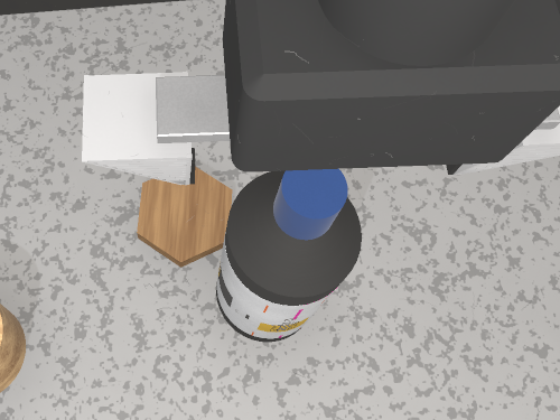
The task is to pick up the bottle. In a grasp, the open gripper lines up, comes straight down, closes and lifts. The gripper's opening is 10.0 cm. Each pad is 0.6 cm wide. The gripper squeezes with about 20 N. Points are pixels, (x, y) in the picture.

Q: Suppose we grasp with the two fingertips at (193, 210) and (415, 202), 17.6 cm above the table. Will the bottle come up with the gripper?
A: Yes.
